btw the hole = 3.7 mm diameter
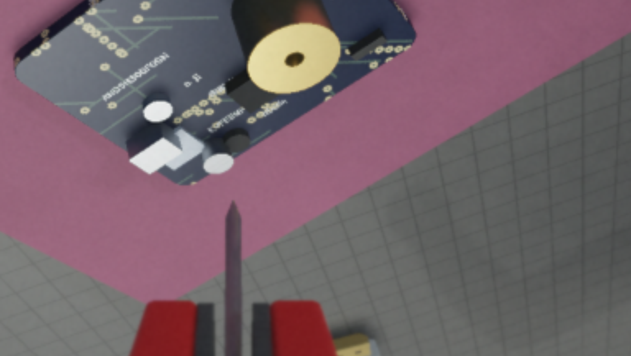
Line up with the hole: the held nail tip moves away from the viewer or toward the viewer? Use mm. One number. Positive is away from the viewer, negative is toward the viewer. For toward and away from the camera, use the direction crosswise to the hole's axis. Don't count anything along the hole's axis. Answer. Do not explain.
+11
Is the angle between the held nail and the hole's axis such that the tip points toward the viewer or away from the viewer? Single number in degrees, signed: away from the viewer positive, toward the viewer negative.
+10
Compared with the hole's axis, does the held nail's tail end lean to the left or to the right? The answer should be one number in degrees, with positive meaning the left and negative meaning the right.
+10
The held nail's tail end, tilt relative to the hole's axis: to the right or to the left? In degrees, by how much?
left, 10°
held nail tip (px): [233, 201]
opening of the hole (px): [294, 59]
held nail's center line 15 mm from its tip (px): [233, 279]
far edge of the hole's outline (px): [296, 66]
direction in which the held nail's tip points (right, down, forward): [0.00, -0.69, 0.72]
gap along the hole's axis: 34 mm
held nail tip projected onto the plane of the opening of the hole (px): [191, 45]
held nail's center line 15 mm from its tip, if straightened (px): [256, 284]
